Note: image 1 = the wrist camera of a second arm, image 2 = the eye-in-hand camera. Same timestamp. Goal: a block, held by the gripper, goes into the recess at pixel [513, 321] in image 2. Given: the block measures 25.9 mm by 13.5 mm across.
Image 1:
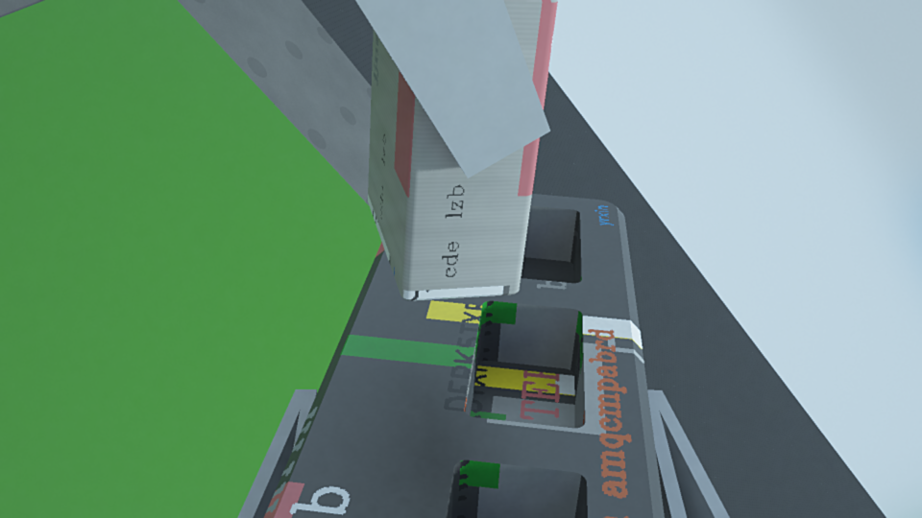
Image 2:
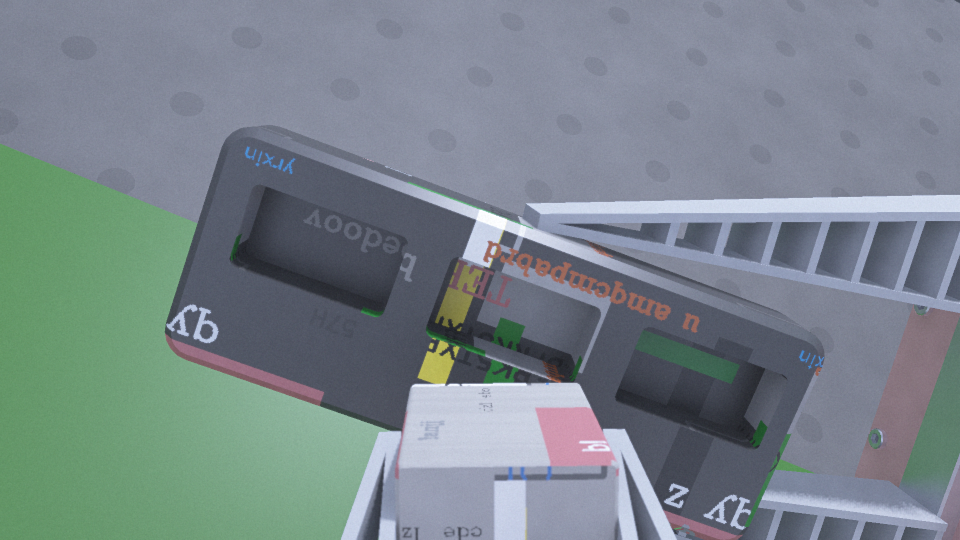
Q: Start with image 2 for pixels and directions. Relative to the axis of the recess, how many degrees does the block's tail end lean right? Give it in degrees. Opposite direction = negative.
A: 1
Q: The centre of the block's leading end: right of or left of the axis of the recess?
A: Left
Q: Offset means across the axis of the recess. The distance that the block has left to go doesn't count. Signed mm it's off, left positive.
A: 5.0 mm
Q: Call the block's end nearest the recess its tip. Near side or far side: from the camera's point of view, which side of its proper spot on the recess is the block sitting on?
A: Far side
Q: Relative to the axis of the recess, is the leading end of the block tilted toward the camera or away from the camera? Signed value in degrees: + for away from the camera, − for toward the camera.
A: 2
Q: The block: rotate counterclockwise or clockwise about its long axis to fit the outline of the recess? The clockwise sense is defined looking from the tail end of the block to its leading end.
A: Clockwise
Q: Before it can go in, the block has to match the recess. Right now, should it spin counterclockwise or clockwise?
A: clockwise
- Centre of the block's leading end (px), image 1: [436, 244]
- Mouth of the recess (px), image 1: [528, 357]
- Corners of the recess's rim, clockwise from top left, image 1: [483, 299], [582, 309], [585, 429], [463, 416]
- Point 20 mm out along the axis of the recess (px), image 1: [542, 222]
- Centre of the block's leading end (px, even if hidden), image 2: [495, 425]
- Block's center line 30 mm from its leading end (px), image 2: [506, 507]
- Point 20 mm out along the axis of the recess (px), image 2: [520, 355]
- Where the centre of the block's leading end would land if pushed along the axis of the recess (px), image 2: [492, 391]
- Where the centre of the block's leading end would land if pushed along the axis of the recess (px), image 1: [432, 352]
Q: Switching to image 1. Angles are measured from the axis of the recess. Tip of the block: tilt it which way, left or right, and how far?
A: 2° to the right
